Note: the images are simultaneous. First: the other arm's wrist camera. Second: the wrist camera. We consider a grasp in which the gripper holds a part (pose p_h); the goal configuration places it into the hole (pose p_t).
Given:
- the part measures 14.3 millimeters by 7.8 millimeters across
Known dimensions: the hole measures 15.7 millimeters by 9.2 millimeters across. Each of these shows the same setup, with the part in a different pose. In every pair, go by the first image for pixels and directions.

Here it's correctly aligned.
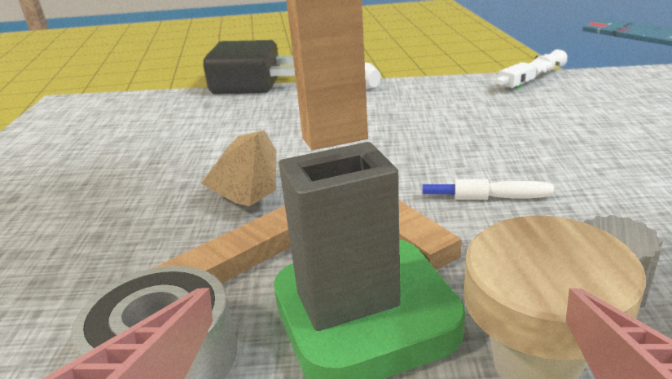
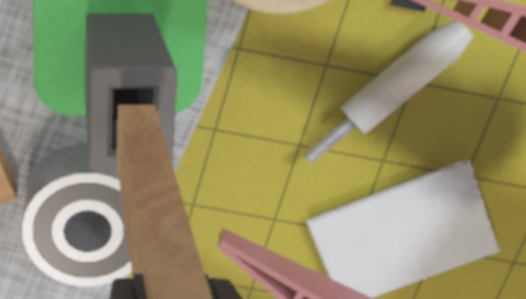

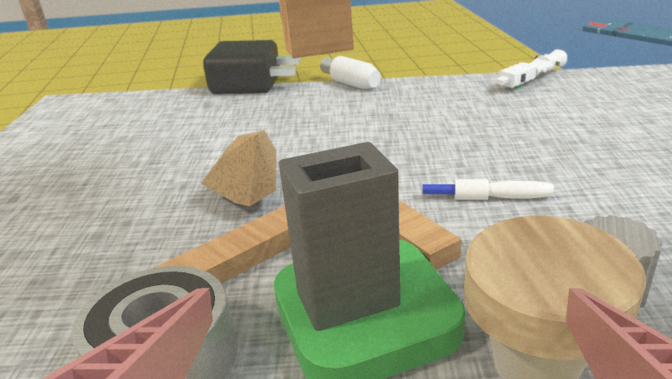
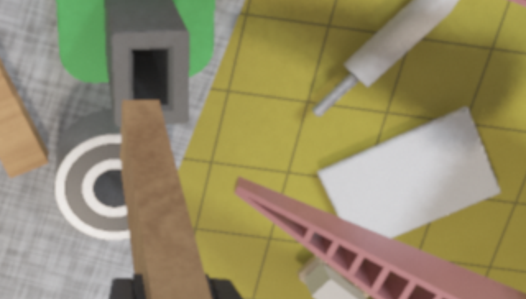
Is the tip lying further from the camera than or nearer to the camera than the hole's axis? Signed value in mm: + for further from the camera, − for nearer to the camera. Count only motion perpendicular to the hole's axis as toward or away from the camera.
+5

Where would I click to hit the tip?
(319, 49)

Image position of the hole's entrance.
(337, 164)

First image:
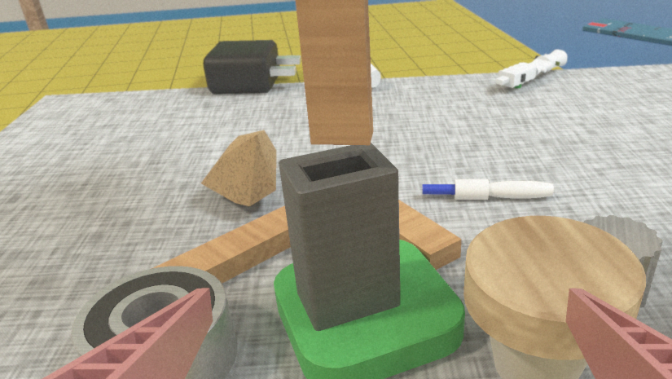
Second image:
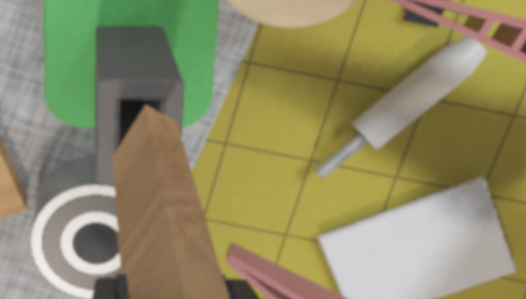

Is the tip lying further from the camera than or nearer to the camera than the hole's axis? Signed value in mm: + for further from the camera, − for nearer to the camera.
0

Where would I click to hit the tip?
(342, 138)

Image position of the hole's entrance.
(337, 164)
